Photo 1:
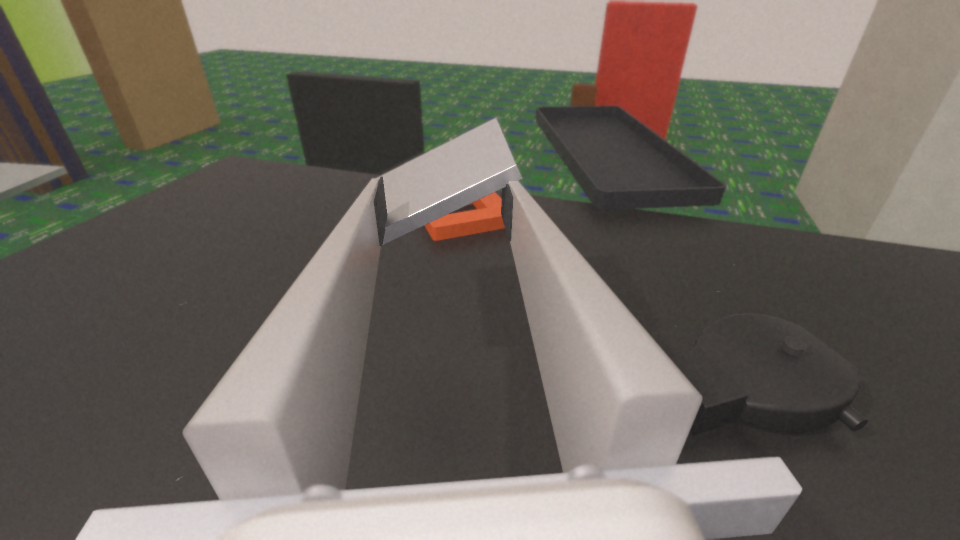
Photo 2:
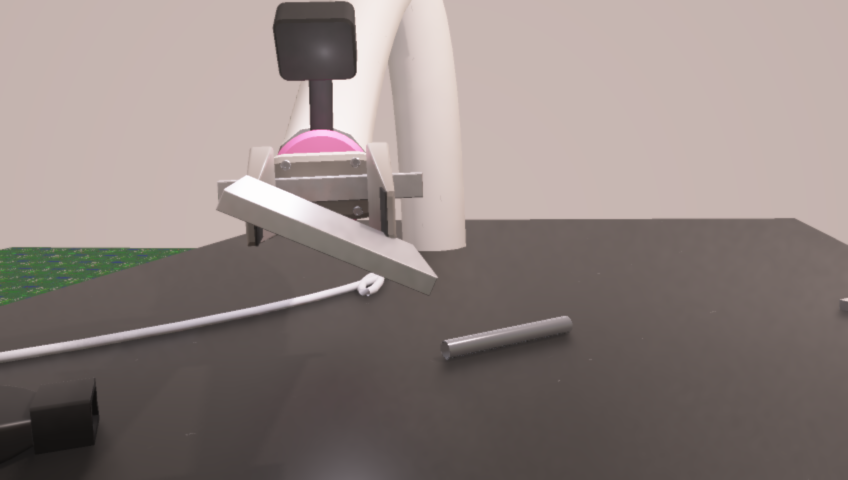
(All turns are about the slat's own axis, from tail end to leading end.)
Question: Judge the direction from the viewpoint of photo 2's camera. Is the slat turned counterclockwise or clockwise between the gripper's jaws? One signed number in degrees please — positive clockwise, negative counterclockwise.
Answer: 26
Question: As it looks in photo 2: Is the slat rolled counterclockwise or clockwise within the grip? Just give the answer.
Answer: clockwise
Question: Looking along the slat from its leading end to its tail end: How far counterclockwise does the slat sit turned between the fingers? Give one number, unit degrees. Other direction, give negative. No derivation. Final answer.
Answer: -26
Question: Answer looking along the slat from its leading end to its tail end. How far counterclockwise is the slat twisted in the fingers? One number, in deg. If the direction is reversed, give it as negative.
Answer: -26
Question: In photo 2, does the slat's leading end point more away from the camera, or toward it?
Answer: toward
